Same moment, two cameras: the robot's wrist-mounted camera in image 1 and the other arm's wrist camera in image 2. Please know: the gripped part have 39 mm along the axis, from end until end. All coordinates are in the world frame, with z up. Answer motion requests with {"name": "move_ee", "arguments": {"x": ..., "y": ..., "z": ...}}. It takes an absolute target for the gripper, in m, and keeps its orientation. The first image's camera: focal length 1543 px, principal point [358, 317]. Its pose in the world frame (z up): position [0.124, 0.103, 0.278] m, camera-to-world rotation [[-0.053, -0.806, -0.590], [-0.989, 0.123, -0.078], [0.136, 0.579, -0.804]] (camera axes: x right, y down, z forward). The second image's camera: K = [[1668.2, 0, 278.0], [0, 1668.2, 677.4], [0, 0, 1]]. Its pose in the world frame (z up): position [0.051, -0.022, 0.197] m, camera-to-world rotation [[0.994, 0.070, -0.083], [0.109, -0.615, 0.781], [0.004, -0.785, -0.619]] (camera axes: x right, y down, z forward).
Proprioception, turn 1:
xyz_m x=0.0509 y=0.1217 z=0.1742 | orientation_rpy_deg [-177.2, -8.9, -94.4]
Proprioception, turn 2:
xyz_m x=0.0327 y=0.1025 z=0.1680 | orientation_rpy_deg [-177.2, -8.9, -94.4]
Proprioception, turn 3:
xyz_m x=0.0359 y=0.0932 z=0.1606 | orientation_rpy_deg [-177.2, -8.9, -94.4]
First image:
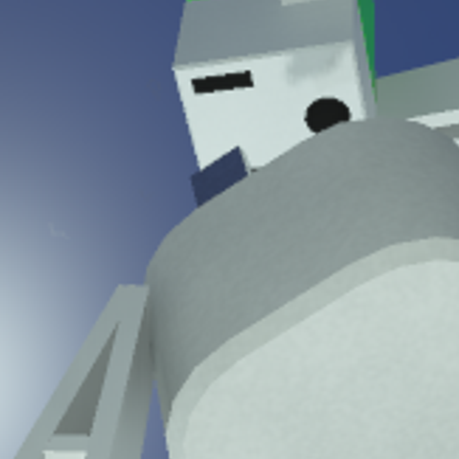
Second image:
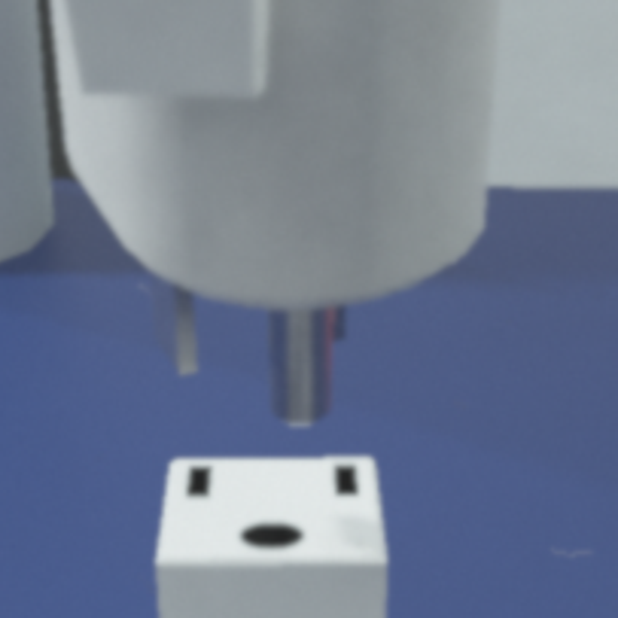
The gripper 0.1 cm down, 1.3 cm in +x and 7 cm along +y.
{"name": "move_ee", "arguments": {"x": 0.0489, "y": 0.1632, "z": 0.1596}}

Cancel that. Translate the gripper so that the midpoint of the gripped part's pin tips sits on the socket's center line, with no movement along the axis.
{"name": "move_ee", "arguments": {"x": 0.0355, "y": 0.0950, "z": 0.1603}}

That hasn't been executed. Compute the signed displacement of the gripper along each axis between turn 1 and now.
x=-0.0150 y=-0.0285 z=-0.0136
